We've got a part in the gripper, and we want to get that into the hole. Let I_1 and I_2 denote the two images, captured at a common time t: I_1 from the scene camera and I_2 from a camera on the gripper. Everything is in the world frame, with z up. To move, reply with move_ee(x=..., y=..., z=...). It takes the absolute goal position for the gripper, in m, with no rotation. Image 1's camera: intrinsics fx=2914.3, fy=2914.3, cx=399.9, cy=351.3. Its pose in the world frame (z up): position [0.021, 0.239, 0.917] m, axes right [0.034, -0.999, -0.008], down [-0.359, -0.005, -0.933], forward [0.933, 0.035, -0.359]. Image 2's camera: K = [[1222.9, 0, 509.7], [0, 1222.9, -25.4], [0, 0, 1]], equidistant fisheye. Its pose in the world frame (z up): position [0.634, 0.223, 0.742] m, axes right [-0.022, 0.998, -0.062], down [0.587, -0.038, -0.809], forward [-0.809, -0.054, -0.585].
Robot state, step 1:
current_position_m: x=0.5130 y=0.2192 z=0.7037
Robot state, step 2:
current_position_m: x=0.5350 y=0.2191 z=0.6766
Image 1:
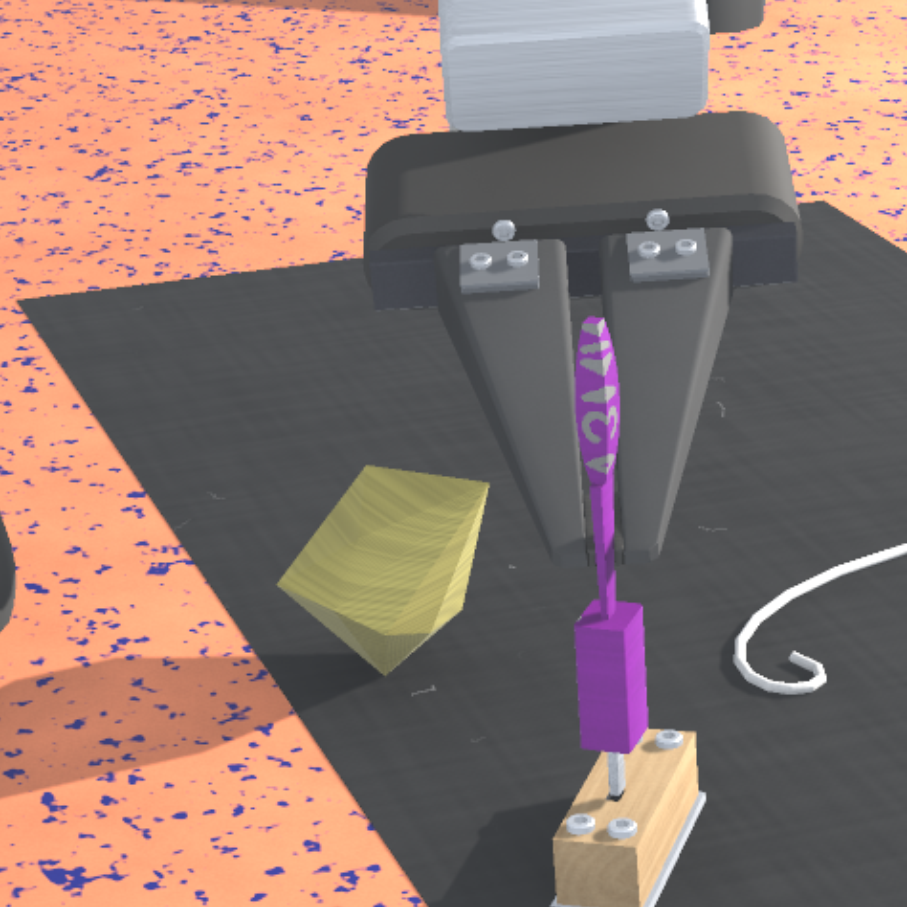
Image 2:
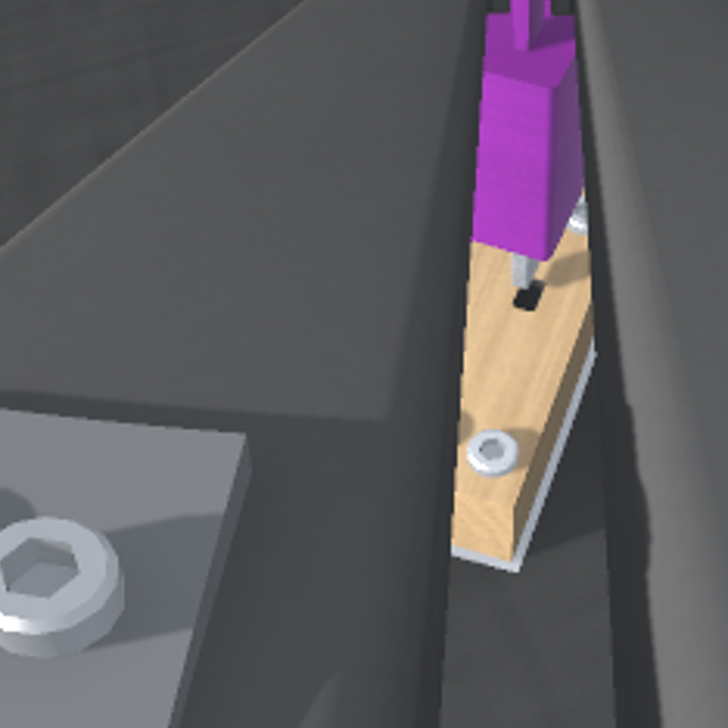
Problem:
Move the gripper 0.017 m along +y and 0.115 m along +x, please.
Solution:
move_ee(x=0.6500, y=0.2361, z=0.6766)
